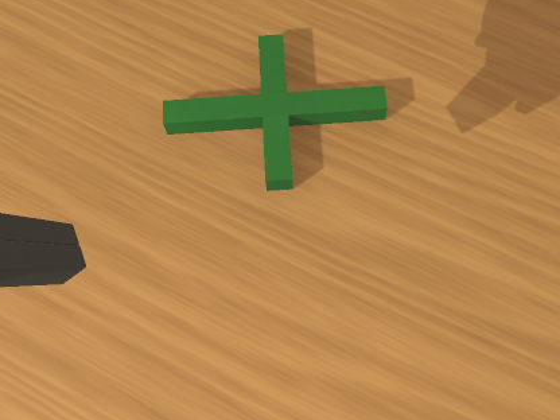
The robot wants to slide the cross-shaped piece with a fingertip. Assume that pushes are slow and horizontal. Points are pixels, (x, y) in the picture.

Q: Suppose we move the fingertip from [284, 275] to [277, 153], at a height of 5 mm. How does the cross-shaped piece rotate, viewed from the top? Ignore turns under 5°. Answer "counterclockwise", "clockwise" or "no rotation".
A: no rotation
